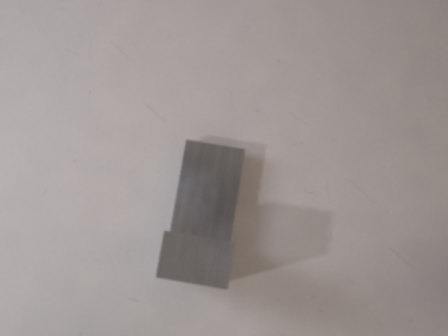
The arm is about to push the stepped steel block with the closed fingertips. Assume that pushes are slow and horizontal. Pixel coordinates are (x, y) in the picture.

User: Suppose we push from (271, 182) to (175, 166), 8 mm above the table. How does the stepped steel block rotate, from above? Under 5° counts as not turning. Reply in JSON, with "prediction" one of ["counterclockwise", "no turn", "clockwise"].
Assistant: {"prediction": "counterclockwise"}
